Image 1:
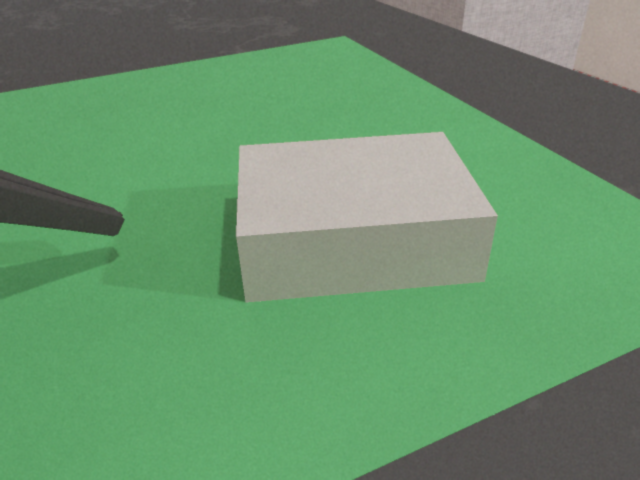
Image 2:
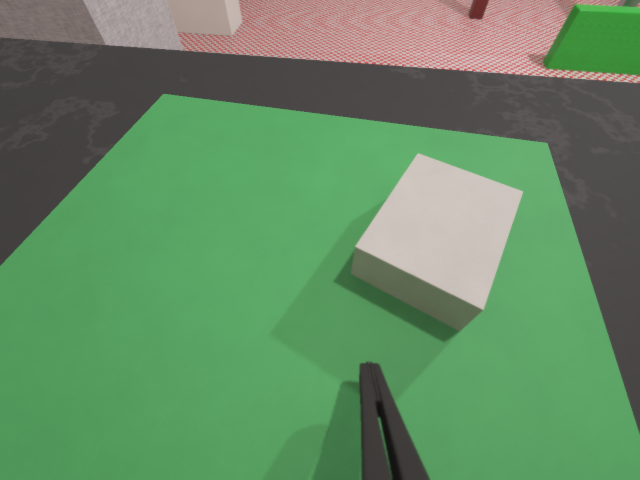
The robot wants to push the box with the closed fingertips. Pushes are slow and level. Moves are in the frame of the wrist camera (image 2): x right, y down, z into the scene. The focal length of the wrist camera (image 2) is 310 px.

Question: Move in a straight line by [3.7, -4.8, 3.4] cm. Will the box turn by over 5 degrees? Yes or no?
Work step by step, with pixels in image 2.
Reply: The push goes from [368, 369] to [430, 248].
In image 2, it goes mostly up.
The center of mass is at [436, 232].
The push's line passes through the center of mass.
Pushing up, through the center of mass, slides it with almost no turn.
Answer: No

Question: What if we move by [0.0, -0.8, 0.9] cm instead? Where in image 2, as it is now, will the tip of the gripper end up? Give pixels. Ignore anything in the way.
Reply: [365, 342]

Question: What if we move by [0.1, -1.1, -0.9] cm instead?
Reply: [374, 349]

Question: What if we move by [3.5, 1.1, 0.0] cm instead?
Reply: [455, 395]
